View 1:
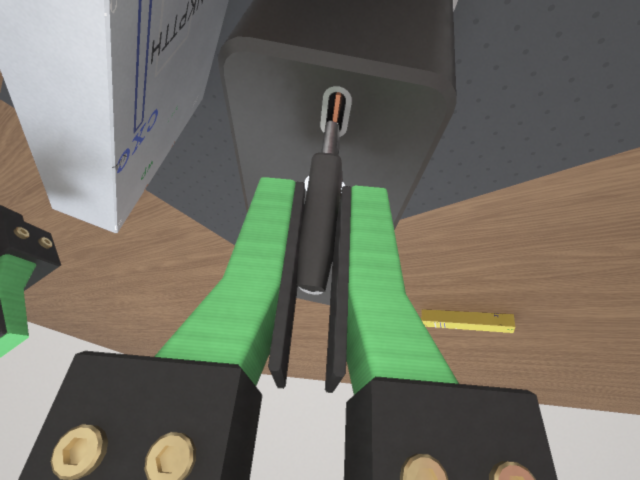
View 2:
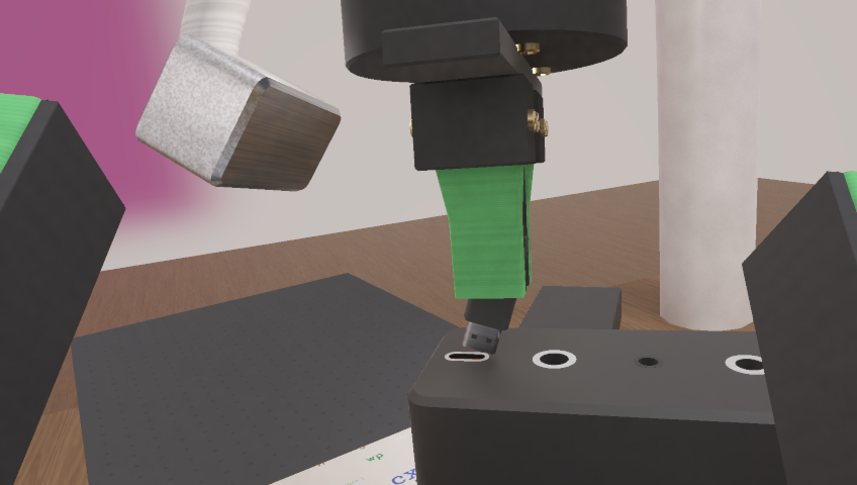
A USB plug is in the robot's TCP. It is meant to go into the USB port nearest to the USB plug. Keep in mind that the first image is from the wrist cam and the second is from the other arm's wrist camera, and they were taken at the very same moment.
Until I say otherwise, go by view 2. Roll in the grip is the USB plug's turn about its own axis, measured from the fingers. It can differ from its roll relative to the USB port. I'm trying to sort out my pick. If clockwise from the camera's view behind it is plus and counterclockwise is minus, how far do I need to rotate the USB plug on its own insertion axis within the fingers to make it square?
7°
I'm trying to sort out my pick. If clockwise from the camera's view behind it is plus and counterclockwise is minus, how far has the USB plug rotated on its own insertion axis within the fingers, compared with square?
-7°
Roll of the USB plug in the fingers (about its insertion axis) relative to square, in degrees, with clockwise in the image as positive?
-7°
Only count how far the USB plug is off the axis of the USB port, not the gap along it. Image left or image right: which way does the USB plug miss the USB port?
Image right
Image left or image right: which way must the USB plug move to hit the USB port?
Image left
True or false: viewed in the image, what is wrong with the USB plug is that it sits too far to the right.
True
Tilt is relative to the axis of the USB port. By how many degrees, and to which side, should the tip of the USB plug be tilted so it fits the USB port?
18° to the right
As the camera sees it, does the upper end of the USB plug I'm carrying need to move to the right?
No
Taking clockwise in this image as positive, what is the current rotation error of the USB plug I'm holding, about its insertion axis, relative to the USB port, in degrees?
-7°
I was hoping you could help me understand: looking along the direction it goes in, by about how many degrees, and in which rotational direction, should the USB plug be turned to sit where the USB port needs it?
7° clockwise
